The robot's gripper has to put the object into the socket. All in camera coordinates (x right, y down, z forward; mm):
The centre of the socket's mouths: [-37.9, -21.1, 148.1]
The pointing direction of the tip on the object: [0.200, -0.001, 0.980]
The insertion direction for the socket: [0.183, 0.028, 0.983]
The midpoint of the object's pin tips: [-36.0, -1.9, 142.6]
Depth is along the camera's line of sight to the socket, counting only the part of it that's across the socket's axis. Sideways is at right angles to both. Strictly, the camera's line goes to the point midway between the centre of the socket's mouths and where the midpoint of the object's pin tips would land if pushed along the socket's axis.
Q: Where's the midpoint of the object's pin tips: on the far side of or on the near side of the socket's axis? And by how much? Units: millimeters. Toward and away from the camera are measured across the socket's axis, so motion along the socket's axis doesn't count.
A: 7 mm to the near side
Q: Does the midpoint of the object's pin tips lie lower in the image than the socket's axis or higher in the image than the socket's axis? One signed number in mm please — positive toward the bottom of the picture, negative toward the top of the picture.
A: 18
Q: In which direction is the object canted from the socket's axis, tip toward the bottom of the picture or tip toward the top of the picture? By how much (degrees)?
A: 2 deg up
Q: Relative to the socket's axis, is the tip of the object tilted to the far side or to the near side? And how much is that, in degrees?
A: 1 deg to the near side
